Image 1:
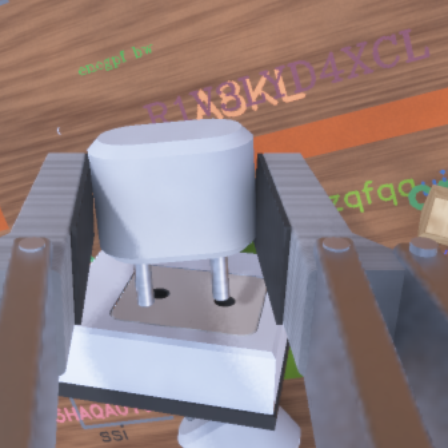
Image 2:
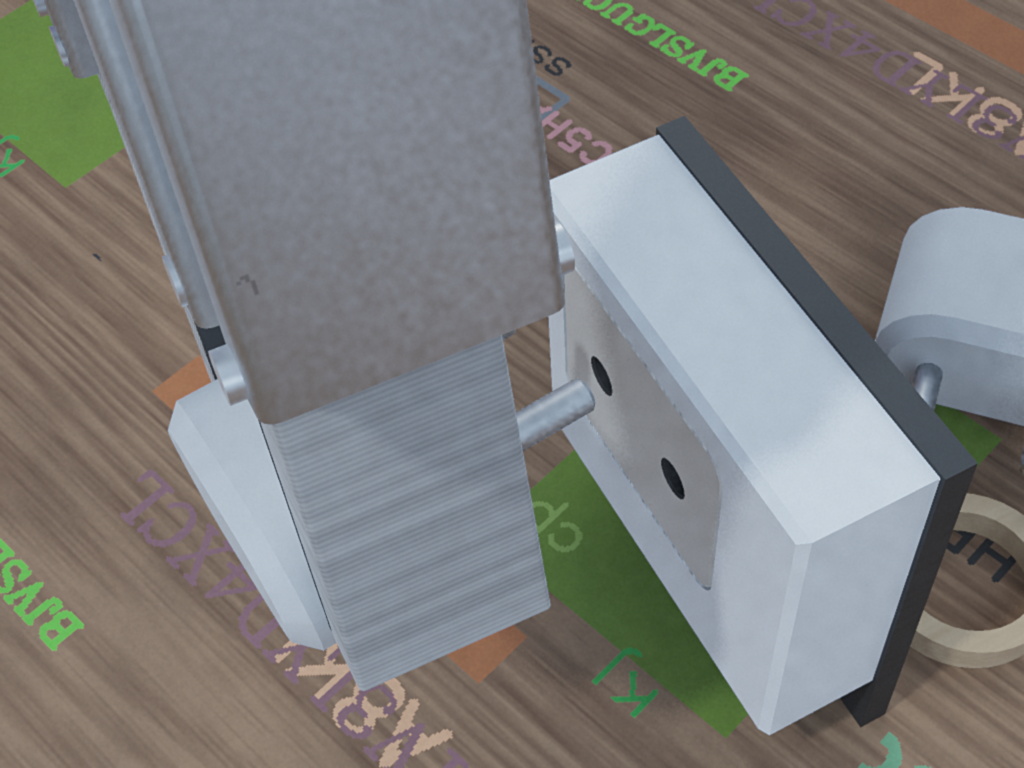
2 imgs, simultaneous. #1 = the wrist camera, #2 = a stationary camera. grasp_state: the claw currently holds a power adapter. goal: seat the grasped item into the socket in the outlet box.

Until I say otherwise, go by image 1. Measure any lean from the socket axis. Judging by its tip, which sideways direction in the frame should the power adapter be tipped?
Left

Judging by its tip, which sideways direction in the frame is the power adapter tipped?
Right

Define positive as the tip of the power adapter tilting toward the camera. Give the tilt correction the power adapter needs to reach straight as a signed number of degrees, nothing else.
-3

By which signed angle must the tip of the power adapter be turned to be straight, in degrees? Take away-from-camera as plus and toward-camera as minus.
+3°

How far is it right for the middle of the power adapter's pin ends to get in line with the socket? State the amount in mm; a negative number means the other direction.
2.1

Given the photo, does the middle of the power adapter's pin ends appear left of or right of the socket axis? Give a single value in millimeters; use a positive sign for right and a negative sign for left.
-2.1

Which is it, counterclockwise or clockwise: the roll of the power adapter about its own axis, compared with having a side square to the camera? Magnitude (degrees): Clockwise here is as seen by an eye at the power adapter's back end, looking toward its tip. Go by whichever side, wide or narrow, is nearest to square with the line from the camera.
0°

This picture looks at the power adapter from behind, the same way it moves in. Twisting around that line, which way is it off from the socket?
Counterclockwise.

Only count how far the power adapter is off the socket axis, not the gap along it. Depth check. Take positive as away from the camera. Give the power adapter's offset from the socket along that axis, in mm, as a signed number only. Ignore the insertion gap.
-20.9

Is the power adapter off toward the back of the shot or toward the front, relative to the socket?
Toward the front
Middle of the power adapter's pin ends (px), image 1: (183, 300)
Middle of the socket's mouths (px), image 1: (191, 297)
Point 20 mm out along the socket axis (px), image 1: (191, 233)
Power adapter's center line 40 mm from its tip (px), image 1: (170, 147)
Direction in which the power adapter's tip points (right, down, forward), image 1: [0.09, 0.93, 0.34]
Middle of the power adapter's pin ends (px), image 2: (547, 353)
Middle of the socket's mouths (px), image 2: (636, 426)
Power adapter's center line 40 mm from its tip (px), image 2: (258, 516)
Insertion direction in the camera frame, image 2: [0.89, -0.40, 0.23]
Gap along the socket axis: 11.4 mm
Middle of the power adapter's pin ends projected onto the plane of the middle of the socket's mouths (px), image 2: (628, 317)
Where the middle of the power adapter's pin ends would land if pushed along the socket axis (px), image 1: (184, 339)

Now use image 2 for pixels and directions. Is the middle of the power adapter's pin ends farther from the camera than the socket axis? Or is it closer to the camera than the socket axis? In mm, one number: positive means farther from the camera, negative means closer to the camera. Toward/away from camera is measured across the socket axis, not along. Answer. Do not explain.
-16.4

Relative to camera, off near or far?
Near
